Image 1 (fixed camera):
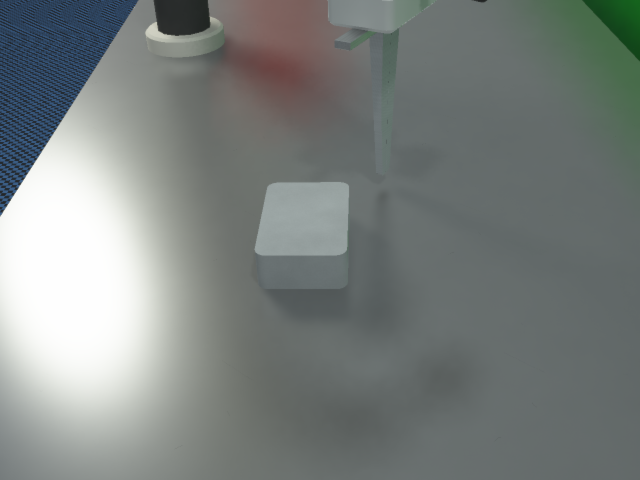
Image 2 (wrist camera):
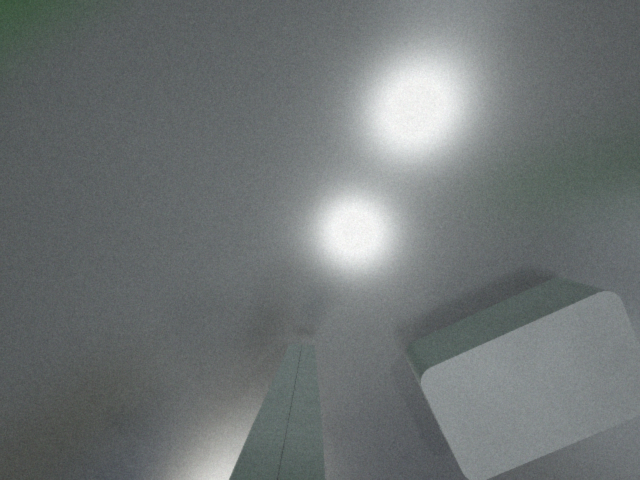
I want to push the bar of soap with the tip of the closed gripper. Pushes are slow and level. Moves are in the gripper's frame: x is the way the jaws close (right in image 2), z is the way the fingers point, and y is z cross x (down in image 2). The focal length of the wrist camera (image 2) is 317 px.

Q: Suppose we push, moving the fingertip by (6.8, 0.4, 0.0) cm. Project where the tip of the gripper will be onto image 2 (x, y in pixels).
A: (438, 361)

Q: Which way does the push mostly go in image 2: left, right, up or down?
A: right

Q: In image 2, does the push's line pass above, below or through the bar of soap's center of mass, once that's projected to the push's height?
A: Through it

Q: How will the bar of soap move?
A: It slides along with almost no turn.

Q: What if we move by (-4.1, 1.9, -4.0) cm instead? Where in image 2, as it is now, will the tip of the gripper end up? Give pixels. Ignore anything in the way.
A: (184, 440)
